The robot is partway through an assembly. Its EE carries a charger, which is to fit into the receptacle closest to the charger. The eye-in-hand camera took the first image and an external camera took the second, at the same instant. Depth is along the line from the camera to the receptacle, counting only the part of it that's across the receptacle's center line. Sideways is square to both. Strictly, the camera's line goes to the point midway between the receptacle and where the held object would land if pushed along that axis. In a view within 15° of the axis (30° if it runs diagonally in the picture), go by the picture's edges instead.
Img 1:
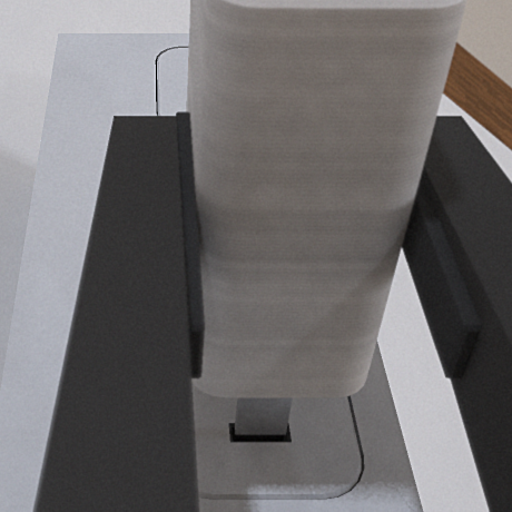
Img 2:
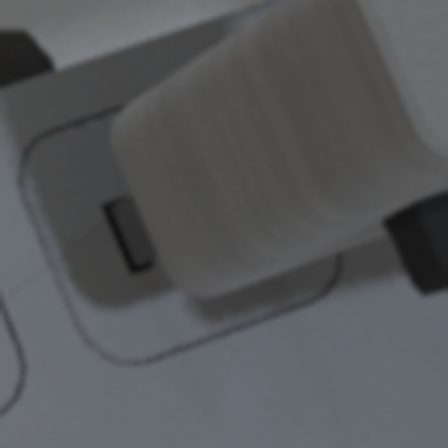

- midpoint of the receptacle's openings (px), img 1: (254, 391)
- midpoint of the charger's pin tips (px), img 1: (254, 390)
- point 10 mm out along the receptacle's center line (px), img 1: (261, 341)
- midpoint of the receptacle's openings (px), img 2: (181, 216)
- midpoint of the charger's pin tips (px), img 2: (181, 216)
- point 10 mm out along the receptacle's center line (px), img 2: (228, 189)
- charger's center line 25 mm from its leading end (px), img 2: (303, 144)
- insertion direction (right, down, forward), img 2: [-0.23, 0.25, 0.94]
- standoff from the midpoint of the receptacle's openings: 0 mm
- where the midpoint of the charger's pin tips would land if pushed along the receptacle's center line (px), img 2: (181, 217)
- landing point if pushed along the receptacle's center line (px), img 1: (254, 390)

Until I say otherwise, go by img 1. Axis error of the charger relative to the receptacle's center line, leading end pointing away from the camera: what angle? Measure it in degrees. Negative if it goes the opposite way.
0

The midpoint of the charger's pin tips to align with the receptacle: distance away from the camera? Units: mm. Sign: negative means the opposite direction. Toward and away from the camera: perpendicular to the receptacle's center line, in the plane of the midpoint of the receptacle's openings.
0

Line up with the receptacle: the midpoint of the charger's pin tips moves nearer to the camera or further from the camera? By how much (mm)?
0 mm

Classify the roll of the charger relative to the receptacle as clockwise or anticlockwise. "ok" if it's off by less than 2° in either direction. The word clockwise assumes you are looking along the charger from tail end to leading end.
ok

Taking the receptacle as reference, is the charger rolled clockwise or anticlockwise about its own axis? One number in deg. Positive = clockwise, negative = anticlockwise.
0

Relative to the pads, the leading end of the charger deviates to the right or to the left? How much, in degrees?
0°
